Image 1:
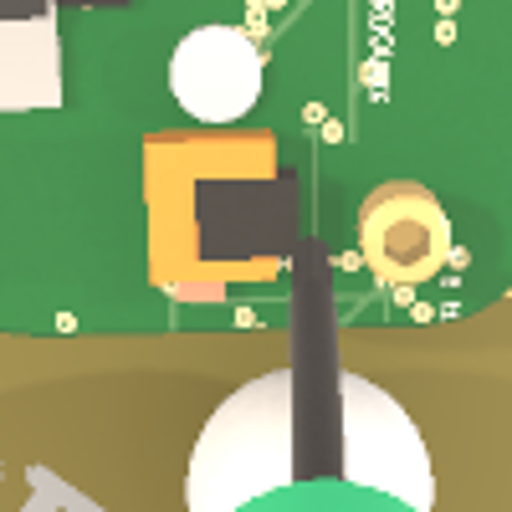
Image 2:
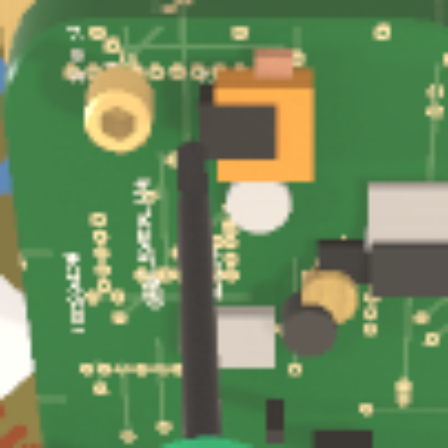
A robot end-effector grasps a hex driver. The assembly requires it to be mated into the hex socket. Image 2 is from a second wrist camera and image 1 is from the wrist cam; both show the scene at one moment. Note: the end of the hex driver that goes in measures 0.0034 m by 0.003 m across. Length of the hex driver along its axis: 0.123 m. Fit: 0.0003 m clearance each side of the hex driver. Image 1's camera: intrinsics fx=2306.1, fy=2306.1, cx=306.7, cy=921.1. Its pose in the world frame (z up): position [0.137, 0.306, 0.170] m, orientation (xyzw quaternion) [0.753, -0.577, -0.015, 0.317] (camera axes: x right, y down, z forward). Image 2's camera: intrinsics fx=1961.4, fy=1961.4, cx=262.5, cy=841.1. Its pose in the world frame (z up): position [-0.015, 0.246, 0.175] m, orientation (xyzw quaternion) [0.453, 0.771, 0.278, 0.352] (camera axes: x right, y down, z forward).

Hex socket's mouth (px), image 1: (406, 242)
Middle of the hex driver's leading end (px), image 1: (311, 255)
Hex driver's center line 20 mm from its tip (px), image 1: (314, 352)
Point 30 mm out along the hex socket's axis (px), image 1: (452, 365)
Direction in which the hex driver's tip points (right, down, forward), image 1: [-0.01, -0.57, 0.82]
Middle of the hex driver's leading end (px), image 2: (191, 153)
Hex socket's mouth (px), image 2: (117, 124)
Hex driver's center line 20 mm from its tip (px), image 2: (196, 259)
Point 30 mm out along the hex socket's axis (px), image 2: (99, 298)
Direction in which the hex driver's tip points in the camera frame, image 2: [-0.04, -0.74, 0.67]
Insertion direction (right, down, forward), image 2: [0.01, -0.78, 0.63]
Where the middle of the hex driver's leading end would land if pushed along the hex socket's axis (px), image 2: (193, 128)
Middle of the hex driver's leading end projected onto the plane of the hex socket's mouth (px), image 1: (307, 238)

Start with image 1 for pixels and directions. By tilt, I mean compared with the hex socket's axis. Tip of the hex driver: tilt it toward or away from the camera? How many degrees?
Away, 2.0°

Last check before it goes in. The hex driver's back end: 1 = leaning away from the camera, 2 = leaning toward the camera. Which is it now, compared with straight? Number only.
1

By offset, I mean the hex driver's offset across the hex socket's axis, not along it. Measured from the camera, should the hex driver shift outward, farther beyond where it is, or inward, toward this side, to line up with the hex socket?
Outward

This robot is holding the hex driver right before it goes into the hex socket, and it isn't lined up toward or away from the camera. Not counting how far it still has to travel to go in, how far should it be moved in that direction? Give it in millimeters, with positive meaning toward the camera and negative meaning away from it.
-3 mm

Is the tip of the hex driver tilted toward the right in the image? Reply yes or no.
yes

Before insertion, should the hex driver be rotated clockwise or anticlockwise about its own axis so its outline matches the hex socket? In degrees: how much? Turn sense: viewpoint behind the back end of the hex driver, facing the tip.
Unclear from this view: somewhere between 11.0° clockwise and 17.0° anticlockwise. A closer look or another angle would help.
